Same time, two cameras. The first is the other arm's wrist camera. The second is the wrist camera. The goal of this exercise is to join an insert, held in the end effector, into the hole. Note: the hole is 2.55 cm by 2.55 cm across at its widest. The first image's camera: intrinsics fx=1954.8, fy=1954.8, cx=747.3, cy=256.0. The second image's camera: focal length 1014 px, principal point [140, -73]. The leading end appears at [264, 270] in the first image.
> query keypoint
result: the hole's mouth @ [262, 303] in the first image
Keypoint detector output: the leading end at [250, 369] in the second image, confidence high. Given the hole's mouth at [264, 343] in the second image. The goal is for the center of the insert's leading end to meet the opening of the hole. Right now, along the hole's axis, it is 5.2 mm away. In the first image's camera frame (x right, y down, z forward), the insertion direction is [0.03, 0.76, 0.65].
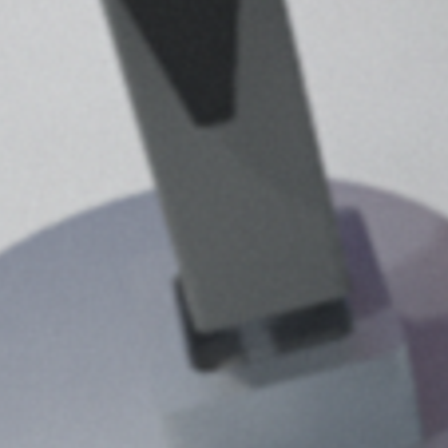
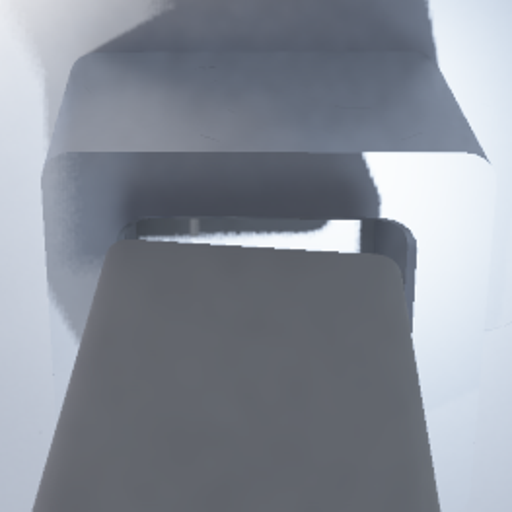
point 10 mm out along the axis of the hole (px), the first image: [250, 256]
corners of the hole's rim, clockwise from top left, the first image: [173, 274], [324, 237], [355, 332], [195, 374]
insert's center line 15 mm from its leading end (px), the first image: [244, 194]
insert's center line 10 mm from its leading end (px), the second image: [245, 459]
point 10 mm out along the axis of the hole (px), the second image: [271, 425]
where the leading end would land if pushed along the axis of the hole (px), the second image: [247, 329]
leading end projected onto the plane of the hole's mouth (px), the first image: [270, 294]
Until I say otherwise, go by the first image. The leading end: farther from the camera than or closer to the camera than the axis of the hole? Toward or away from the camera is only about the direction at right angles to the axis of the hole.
farther
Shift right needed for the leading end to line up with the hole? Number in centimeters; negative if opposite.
-0.2
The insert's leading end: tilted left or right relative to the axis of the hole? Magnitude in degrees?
0.3 deg right
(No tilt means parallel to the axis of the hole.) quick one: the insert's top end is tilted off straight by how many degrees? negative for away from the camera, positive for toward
-5.0°
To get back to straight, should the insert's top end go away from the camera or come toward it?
Toward
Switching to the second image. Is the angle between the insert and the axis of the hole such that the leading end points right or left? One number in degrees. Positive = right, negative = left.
5.0
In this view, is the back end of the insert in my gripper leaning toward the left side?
Yes
